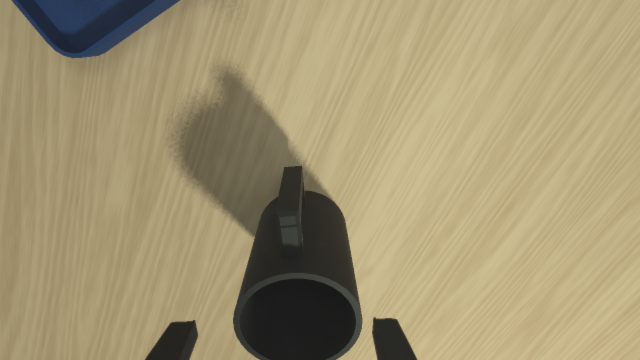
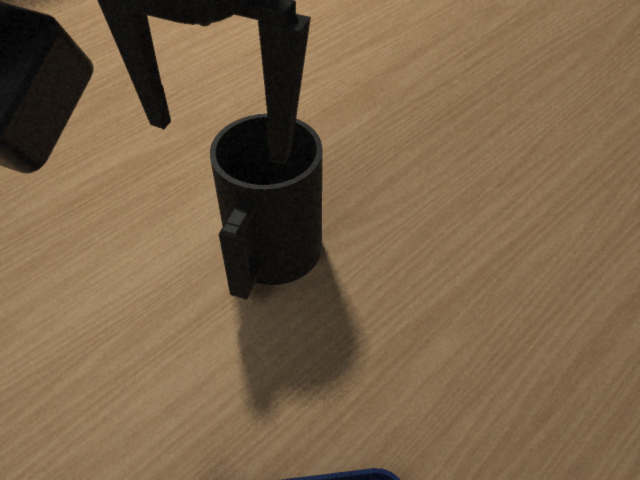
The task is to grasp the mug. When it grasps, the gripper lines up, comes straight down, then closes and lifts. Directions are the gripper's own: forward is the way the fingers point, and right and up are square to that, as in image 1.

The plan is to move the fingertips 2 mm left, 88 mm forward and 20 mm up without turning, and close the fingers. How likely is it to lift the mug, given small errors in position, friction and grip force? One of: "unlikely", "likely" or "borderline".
unlikely
